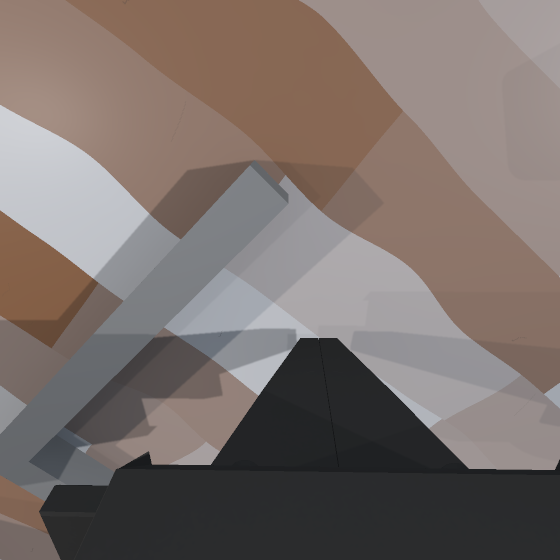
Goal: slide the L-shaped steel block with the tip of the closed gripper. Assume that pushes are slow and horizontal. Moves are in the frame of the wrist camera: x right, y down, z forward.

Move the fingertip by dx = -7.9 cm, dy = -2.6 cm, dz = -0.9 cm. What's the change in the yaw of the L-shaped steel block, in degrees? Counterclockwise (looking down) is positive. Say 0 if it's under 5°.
28

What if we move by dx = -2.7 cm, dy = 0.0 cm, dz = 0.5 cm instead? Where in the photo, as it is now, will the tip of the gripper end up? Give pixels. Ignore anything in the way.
[239, 343]

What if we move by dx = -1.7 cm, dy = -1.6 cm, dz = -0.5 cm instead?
[267, 297]

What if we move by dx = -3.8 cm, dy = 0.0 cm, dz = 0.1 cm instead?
[203, 345]
